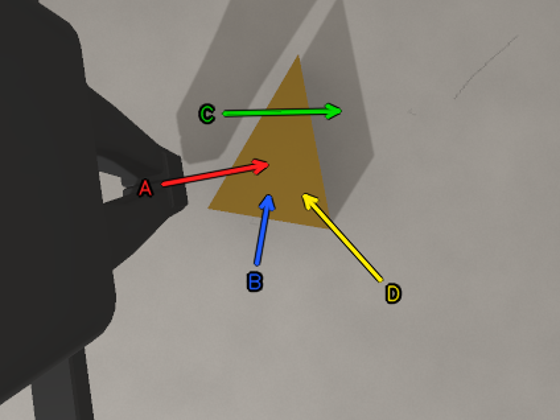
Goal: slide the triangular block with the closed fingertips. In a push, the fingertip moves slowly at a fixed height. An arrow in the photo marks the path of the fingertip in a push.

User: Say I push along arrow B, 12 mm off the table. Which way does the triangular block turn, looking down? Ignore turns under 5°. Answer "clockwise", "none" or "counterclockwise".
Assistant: none
